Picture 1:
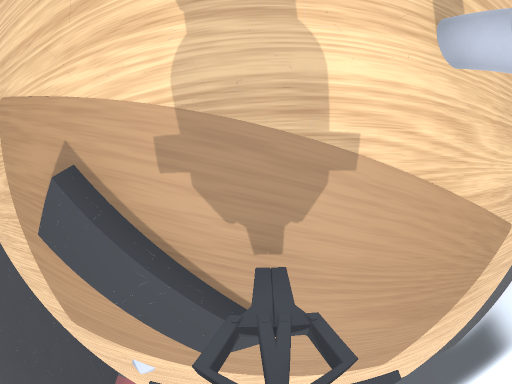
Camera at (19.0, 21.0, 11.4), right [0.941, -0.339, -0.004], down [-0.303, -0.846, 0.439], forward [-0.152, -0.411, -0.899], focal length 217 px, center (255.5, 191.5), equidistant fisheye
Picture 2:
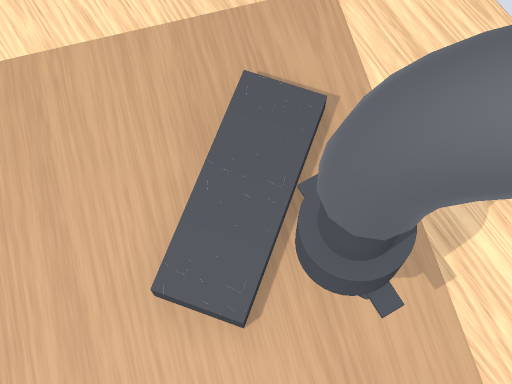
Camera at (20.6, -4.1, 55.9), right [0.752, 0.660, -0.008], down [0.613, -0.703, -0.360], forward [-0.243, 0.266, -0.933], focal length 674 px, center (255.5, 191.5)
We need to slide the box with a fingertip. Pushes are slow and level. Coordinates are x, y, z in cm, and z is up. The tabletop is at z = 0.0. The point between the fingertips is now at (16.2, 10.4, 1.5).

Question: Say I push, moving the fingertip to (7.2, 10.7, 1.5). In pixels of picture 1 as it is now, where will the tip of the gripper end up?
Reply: (161, 291)

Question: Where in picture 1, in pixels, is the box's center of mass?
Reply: (147, 290)

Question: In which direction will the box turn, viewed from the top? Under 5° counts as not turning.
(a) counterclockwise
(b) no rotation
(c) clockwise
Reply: b

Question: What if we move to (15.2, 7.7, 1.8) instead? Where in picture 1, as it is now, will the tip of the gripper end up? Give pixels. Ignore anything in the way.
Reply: (269, 303)
